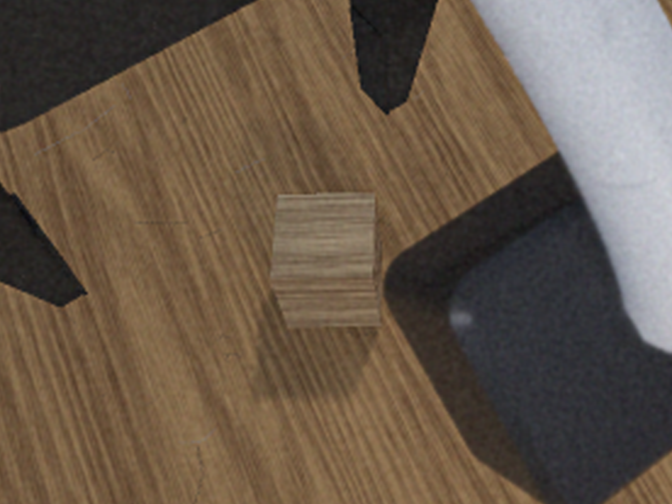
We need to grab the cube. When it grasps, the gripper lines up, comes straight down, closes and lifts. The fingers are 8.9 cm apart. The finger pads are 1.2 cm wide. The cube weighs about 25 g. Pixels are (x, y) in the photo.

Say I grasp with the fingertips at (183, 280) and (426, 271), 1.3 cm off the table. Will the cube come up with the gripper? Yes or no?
Yes
